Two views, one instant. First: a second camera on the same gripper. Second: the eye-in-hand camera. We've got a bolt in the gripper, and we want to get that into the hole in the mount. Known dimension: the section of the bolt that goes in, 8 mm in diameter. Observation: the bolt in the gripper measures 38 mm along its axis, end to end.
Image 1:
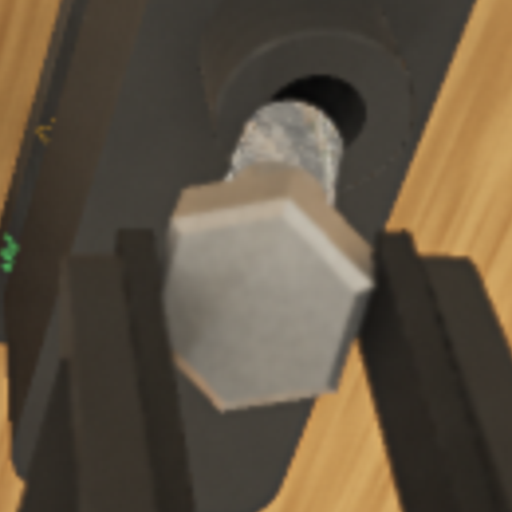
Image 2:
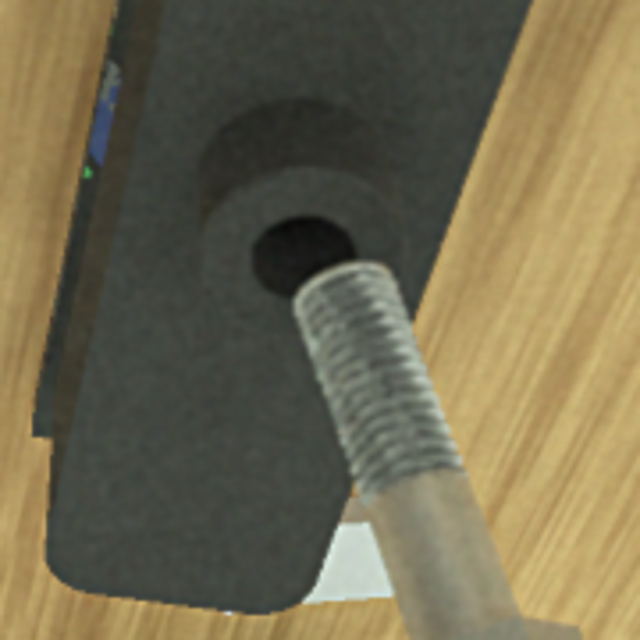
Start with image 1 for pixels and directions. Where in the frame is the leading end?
[290, 147]
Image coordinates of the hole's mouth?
[315, 117]
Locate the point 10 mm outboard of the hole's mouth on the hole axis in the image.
[338, 190]
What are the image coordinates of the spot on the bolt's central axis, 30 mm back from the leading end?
[263, 266]
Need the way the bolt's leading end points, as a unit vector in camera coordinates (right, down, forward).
[0.25, -0.14, 0.96]
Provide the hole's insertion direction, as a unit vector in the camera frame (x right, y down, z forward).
[0.01, -0.47, 0.88]
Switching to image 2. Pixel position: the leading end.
[342, 290]
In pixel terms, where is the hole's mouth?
[303, 258]
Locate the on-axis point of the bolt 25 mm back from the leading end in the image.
[449, 583]
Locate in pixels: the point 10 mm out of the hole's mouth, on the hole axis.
[312, 339]
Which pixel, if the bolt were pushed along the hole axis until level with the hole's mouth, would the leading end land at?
[338, 257]
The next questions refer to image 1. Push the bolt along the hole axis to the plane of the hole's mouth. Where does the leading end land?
[282, 117]
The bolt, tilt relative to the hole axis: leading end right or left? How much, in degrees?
right, 7 degrees
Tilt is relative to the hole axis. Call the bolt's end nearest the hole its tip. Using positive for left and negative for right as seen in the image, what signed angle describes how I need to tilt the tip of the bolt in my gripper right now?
7°
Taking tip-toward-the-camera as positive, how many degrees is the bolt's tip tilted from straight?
-23 degrees
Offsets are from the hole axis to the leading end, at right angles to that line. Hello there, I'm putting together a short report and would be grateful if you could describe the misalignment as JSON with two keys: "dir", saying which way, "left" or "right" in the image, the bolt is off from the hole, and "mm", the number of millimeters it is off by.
{"dir": "left", "mm": 3}
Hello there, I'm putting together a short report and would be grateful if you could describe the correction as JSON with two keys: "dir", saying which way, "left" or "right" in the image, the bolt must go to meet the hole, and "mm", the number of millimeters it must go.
{"dir": "right", "mm": 3}
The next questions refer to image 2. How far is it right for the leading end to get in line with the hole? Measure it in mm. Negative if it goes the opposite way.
-3
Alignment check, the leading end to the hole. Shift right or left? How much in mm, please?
left, 3 mm
